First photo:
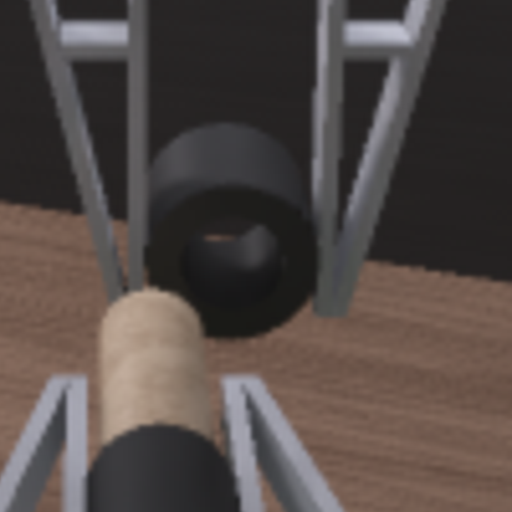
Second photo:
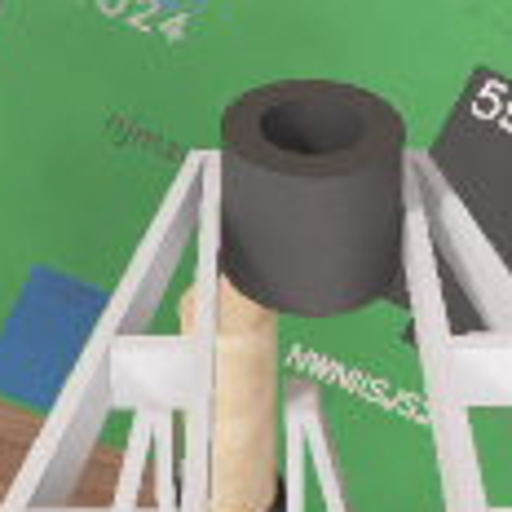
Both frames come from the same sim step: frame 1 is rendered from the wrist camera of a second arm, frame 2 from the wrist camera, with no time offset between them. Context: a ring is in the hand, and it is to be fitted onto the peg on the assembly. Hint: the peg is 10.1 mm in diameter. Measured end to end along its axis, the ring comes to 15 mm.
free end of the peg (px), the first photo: [150, 336]
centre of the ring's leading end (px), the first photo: [232, 264]
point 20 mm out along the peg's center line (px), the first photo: [145, 242]
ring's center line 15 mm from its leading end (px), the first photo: [223, 199]
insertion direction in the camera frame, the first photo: [0.00, 0.27, -0.96]
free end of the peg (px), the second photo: [227, 304]
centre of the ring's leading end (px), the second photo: [309, 259]
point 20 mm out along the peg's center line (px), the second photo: [223, 136]
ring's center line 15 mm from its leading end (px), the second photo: [312, 128]
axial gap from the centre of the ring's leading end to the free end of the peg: 8.1 mm
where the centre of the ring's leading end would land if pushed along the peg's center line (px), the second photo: [309, 326]
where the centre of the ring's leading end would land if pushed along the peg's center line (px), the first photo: [239, 303]
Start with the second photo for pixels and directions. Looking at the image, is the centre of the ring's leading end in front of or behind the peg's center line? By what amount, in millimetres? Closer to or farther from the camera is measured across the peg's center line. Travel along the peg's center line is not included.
in front, 3.6 mm
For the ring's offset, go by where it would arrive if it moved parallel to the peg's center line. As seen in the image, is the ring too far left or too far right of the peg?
Too far right
